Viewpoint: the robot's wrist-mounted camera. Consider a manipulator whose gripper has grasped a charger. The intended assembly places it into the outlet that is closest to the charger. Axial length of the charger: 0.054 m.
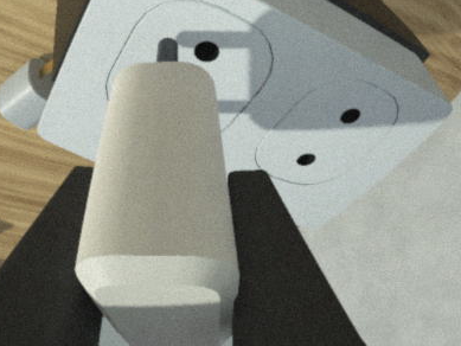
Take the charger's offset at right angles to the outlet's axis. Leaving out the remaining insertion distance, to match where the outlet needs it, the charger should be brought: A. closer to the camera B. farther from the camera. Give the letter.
B

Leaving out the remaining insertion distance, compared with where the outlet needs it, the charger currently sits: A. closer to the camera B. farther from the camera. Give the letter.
A

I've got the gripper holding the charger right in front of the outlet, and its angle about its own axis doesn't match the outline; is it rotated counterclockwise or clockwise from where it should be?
It's rotated 31° counterclockwise from where it should be.

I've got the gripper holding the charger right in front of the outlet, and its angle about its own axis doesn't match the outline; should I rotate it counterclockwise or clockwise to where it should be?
Rotate it 31° clockwise.

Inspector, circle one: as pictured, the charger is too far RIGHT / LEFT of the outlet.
Left

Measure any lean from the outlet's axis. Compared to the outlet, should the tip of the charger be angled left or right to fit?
Right.

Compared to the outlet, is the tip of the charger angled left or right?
Left.

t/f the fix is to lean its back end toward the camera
false

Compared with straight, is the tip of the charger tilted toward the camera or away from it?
The tip is tilted 2° away from the camera.
